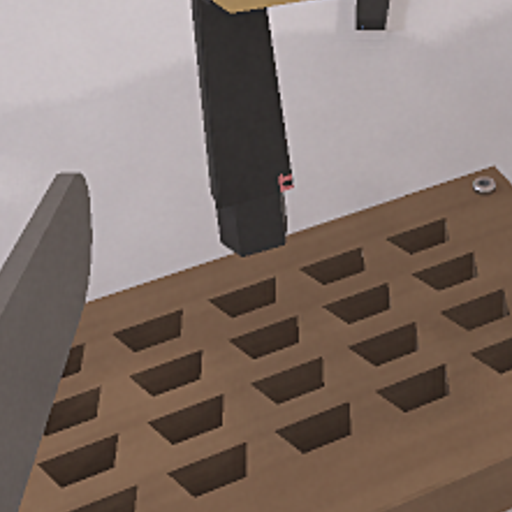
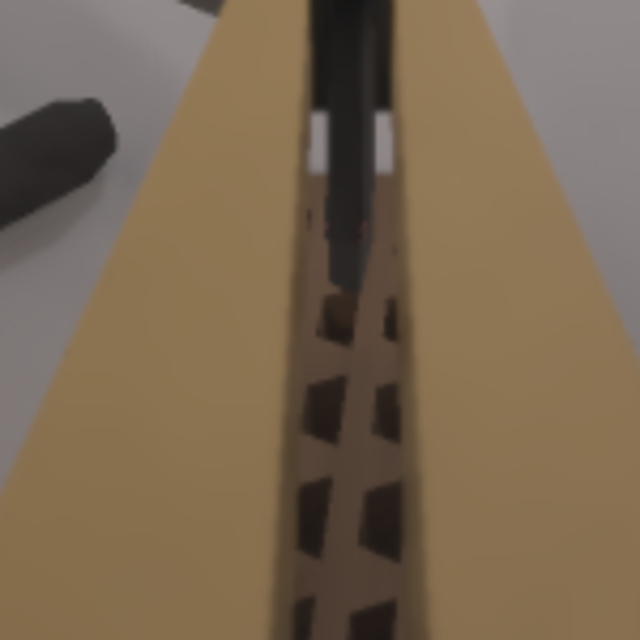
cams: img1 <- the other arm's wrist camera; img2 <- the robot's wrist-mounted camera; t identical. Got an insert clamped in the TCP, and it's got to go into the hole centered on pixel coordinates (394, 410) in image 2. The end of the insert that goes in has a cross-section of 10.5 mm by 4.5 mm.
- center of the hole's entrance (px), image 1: (269, 339)
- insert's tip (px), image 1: (259, 243)
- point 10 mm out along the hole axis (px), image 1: (265, 293)
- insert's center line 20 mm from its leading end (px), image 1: (244, 127)
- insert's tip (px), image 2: (350, 267)
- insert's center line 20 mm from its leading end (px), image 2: (350, 147)
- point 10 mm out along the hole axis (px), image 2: (388, 356)
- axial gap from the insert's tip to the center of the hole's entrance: 24 mm
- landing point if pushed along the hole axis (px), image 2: (365, 400)
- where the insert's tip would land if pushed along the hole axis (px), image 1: (270, 360)

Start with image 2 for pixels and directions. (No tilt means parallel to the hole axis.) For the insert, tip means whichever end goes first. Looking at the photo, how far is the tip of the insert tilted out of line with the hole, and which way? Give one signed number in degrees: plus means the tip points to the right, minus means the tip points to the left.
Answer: -5.0°

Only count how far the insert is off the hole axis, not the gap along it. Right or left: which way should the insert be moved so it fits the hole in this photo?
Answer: right

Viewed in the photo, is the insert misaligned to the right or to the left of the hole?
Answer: Left

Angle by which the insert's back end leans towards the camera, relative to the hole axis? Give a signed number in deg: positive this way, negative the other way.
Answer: +1.3

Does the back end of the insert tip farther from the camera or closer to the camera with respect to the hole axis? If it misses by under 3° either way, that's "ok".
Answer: ok
